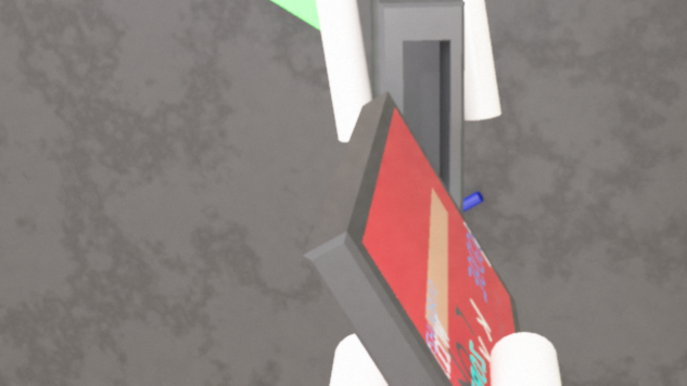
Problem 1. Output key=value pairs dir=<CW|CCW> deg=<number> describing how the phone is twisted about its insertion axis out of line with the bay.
dir=CCW deg=30

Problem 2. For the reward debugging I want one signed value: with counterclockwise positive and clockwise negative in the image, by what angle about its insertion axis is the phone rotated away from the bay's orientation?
30°

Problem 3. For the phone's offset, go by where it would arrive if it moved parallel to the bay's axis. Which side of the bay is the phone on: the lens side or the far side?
the far side

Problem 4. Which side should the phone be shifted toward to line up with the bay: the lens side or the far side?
the lens side

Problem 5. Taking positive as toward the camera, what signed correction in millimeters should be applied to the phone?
+5.1 mm

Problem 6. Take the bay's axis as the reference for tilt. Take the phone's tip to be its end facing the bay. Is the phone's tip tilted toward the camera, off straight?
No.

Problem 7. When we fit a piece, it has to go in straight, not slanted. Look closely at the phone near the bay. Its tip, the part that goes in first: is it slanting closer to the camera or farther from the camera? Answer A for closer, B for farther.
B

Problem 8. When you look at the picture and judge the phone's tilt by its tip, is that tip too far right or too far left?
The tip is too far right.

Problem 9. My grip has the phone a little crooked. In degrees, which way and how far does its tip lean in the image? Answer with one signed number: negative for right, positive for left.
-6°

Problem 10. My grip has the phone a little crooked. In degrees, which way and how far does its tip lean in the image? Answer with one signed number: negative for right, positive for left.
-6°
